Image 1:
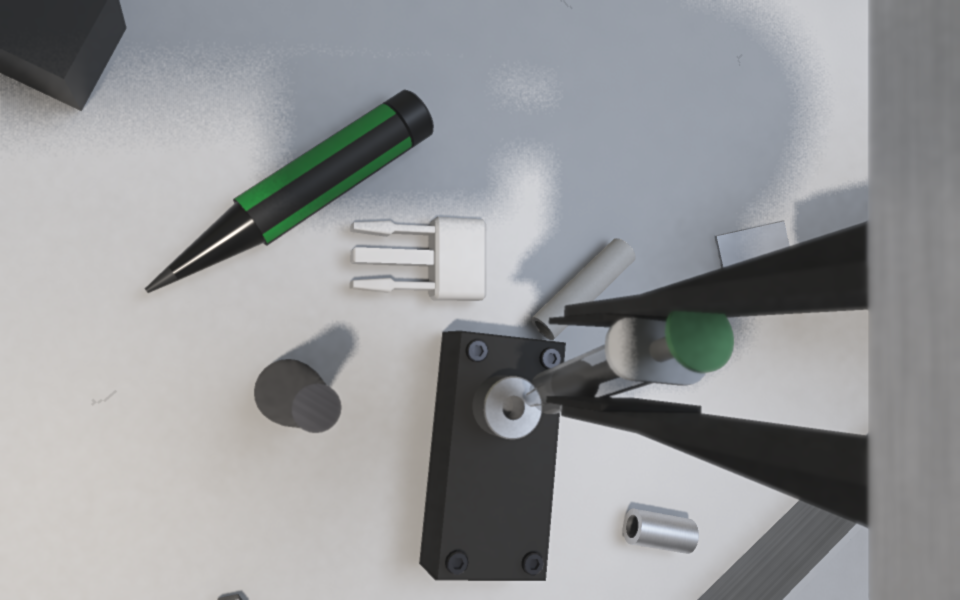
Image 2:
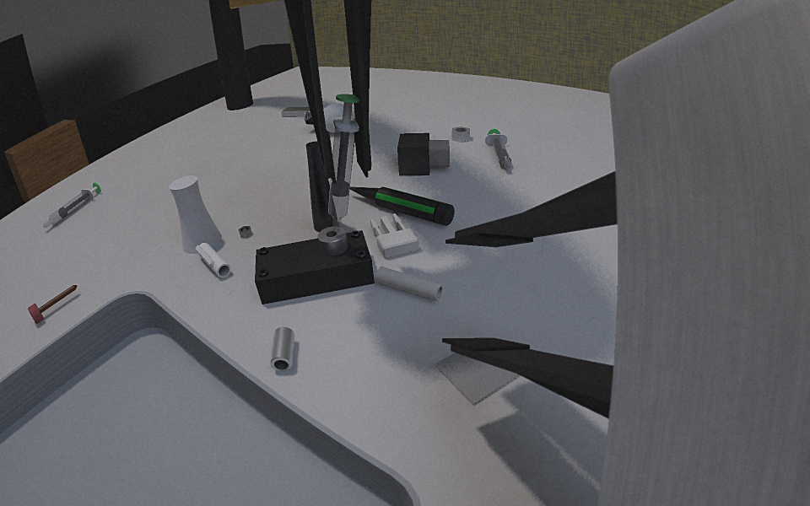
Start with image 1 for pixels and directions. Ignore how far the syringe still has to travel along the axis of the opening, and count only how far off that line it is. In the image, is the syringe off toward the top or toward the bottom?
Top
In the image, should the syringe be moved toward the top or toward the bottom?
Bottom
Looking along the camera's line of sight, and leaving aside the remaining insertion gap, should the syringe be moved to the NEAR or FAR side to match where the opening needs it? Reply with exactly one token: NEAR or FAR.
NEAR
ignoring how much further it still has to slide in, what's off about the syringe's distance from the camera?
it's too far
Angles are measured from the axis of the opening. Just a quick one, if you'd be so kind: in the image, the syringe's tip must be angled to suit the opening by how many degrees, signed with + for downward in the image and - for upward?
-12°
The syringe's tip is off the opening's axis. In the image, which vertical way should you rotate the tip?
Up
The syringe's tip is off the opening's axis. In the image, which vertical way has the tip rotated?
Down
